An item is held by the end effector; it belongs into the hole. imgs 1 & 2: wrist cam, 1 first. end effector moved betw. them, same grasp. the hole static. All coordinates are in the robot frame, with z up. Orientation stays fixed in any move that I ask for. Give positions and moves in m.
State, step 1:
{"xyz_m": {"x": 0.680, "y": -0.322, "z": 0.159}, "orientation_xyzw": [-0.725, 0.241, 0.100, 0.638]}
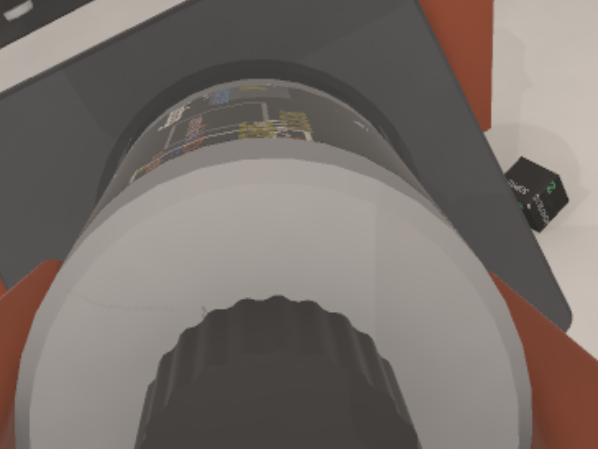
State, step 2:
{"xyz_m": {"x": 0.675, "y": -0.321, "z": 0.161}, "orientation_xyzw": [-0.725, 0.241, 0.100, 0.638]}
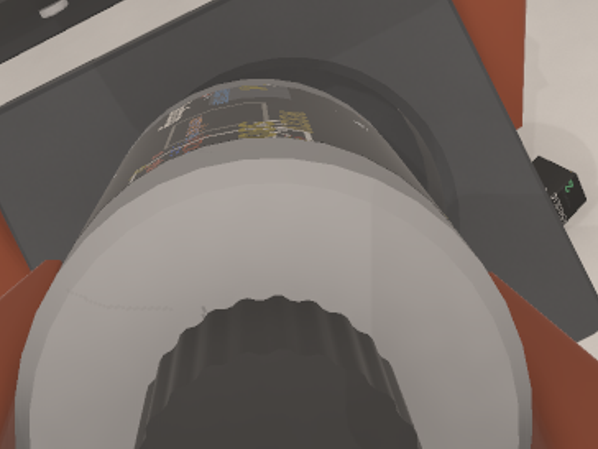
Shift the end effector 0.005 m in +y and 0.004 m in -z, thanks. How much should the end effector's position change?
{"x": 0.000, "y": 0.005, "z": -0.004}
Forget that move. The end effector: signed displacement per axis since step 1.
{"x": -0.005, "y": 0.001, "z": 0.002}
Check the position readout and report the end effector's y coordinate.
-0.321
